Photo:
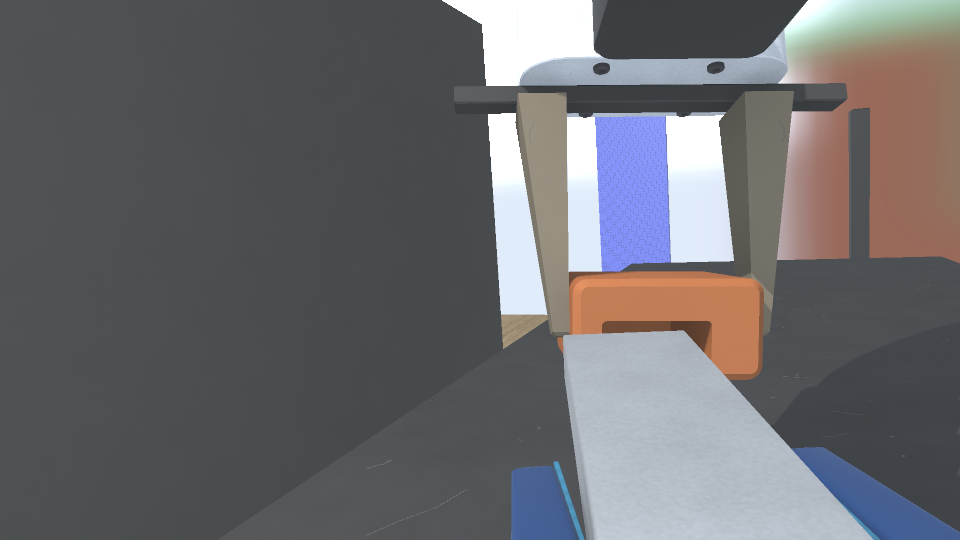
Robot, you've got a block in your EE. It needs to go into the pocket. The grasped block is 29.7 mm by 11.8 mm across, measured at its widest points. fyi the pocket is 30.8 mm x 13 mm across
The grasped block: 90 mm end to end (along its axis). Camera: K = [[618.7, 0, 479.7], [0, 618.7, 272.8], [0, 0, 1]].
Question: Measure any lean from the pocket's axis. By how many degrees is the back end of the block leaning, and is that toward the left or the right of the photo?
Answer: 4°, toward the left.
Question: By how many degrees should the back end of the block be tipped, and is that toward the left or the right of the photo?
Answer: 4°, toward the right.
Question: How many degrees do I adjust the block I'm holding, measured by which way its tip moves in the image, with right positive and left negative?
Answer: -4°
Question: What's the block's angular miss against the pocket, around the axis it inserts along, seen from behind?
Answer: 3 degrees counterclockwise
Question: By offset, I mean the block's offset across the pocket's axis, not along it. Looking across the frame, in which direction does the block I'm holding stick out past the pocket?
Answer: To the left.
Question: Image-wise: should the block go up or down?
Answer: Down
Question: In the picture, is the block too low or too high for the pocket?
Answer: It's too high in the picture.
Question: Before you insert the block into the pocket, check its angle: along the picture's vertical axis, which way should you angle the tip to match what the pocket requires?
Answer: Down
